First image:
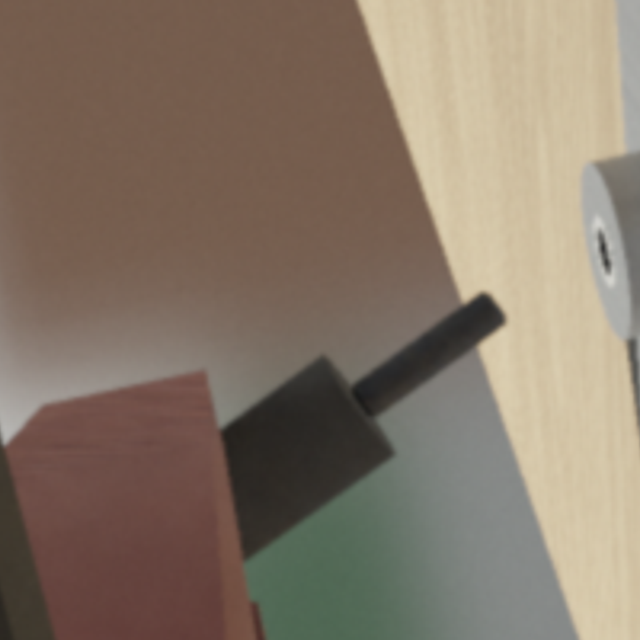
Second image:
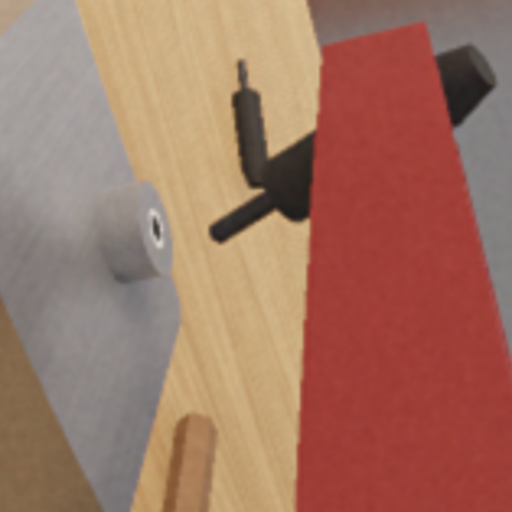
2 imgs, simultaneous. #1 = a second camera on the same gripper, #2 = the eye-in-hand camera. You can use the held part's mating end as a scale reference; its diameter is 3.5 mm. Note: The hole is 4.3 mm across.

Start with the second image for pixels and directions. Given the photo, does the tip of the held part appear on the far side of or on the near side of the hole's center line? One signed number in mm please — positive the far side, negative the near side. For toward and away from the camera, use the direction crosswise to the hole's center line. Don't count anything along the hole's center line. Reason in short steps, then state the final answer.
The second image: tip at x=213, y=235, hole at x=156, y=228
The first image: tip at x=498, y=304, hole at x=604, y=251
Let g be the gap along the axis, d the offset away from the second image's camera, and s the offset downward in the second image
s ≈ 2.9 mm
In the second image it looks 8.3 mm out along the axis: 0.95 g + 0.3 d = 8.3
In the first image it looks 2.4 mm across the axis (down is positive): -0.84 d - 0.54 s = 2.4
Solving: g = 10.2 mm, d = -4.7 mm
So: -4.7
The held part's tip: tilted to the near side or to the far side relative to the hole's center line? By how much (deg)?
Far side, 18°
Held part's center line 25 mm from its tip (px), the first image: x=253, y=480
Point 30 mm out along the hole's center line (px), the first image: x=255, y=327
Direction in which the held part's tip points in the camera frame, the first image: [0.79, -0.58, -0.18]
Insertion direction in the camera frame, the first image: [0.98, -0.21, -0.07]
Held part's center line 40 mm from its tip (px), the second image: x=427, y=100
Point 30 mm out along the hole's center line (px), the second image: x=341, y=188
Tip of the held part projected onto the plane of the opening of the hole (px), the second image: x=151, y=248
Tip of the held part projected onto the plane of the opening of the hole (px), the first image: x=622, y=277
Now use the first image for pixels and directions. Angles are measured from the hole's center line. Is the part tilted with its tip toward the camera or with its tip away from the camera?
It's tilted 6° with its tip toward the camera.
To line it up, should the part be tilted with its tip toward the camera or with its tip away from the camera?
Tilt it 6° with its tip away from the camera.
